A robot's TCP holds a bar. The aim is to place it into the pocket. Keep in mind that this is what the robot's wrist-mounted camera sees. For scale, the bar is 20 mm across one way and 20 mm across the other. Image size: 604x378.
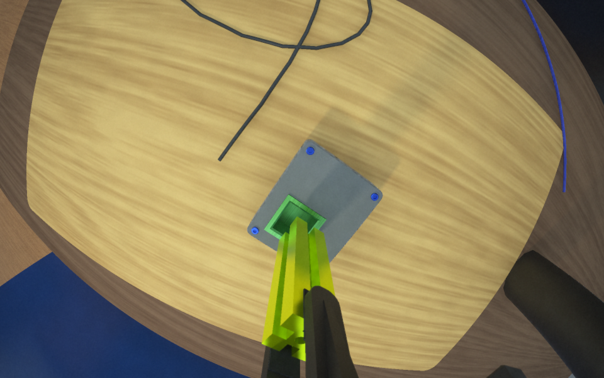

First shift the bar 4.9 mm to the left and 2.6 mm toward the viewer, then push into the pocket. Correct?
Yes. It's already straight, so go ahead.
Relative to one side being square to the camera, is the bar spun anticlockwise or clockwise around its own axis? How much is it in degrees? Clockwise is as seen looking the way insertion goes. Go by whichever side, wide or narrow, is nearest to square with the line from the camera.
clockwise, 34°
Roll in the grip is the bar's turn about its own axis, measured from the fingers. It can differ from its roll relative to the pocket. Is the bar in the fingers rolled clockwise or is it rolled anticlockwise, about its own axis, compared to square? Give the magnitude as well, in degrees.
0°
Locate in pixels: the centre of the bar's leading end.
(301, 237)
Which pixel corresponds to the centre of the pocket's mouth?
(294, 224)
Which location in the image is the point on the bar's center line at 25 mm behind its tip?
(301, 258)
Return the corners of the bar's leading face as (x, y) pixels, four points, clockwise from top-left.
(297, 216), (323, 233), (305, 256), (279, 240)
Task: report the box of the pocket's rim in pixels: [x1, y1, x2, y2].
[272, 202, 317, 245]
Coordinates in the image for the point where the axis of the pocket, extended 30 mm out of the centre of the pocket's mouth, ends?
(292, 245)
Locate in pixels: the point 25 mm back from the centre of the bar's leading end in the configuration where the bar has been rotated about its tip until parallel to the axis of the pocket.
(300, 257)
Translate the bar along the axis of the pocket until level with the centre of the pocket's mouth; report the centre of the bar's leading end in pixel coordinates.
(301, 229)
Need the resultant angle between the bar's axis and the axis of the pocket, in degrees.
2°
